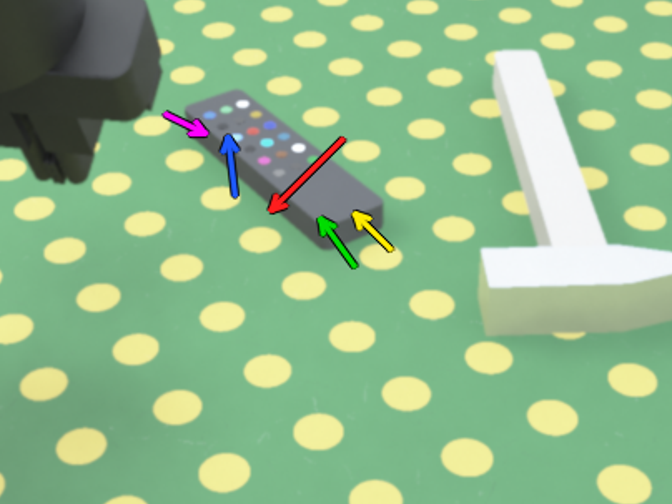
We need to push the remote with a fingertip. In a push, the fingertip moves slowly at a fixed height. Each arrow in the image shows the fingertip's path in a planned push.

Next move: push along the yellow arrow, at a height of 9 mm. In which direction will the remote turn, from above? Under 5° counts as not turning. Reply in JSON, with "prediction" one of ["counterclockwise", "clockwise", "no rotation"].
{"prediction": "no rotation"}
